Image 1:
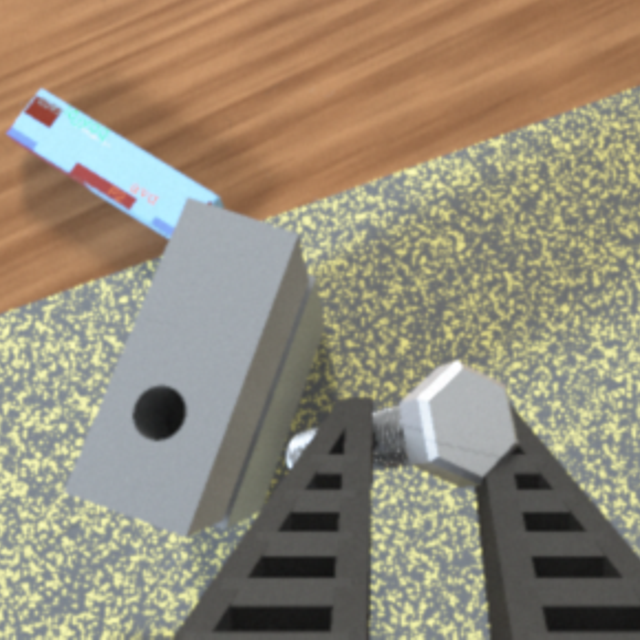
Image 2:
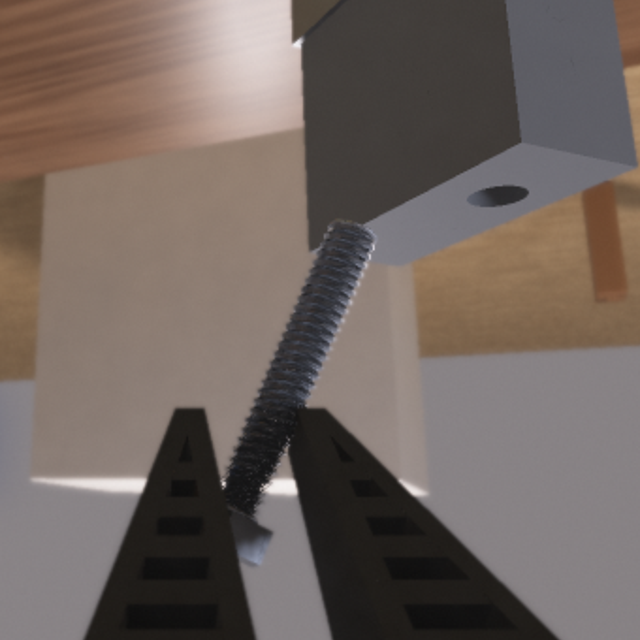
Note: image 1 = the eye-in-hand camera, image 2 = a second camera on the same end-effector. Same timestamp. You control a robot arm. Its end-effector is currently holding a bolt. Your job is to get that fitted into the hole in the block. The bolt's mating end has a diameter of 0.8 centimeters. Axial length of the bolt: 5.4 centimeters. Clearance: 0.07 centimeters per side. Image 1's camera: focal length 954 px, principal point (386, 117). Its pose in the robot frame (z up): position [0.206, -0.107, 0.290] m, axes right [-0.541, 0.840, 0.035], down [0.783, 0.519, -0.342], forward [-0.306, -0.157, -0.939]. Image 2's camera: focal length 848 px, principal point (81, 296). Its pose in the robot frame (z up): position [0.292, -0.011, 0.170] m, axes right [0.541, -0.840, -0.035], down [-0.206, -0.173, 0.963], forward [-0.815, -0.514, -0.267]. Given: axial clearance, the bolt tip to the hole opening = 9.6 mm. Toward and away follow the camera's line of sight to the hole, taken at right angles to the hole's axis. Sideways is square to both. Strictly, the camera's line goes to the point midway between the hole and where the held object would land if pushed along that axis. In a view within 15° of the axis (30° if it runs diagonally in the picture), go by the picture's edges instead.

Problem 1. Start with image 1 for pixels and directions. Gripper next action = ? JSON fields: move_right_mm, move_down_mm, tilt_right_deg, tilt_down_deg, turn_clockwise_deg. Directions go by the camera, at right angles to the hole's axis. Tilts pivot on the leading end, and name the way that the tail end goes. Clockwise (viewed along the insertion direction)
{"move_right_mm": -26.7, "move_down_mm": -7.2, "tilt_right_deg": -24, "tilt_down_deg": 4, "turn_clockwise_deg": 0}
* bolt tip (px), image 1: (308, 456)
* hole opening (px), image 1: (159, 412)
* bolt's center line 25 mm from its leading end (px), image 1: (371, 442)
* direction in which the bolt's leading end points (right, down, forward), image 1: [-0.43, 0.37, 0.82]
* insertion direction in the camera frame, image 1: [-0.04, 0.34, 0.94]
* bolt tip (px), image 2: (354, 230)
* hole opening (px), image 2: (497, 196)
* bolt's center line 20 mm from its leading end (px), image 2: (305, 344)
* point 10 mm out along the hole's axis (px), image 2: (503, 253)
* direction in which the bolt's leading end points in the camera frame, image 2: [0.43, -0.88, 0.18]
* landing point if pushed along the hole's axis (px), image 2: (351, 173)
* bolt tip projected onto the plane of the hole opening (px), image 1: (310, 456)
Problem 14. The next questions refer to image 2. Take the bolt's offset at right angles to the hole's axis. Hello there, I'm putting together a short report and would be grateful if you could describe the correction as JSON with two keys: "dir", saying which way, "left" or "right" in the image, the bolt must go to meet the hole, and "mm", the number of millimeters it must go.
{"dir": "right", "mm": 21.8}
